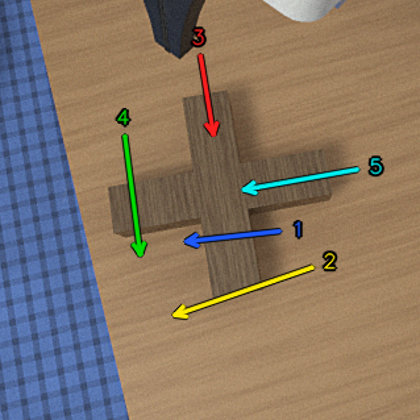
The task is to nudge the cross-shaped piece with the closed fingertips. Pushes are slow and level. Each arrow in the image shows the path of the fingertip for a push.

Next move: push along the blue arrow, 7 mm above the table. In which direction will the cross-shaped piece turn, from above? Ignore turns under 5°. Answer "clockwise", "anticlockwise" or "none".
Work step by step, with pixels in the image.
The push goes from (279, 231) to (186, 241).
In the image, it goes mostly left.
The center of mass is at (222, 194).
The push's line passes below the center of mass.
Pushing left, below the center of mass, turns it clockwise.
Answer: clockwise
